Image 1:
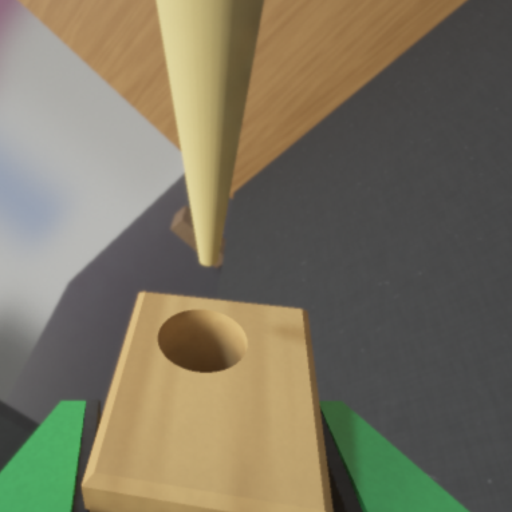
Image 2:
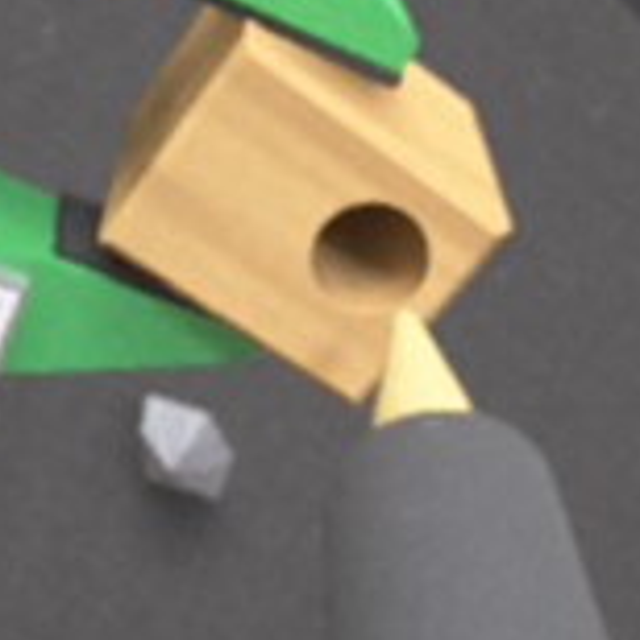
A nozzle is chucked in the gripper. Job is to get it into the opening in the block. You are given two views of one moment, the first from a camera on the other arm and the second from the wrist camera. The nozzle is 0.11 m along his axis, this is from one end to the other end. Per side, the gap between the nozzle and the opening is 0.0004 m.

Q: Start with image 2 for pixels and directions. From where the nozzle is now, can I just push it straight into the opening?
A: Not yet. Tilt the nozzle's back end 5° away from the camera, pivoting on its tip. Shift the nozzle 2.5 mm left and 2.3 mm toward the camera. Then slide it straight in.

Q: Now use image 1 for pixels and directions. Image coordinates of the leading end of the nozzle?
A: (209, 260)

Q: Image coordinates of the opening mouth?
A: (202, 338)

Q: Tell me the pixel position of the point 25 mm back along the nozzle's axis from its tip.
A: (210, 52)

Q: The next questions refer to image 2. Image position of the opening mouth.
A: (370, 258)

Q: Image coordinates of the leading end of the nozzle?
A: (404, 322)

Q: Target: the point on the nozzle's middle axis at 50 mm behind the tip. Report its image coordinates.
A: (450, 584)

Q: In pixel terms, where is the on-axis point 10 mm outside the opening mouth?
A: (375, 300)

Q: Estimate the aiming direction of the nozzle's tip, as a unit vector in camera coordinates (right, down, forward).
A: [-0.02, -0.48, 0.88]

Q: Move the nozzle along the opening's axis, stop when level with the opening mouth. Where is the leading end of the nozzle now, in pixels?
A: (397, 275)

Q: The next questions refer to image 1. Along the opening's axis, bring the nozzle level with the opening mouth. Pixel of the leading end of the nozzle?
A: (203, 322)
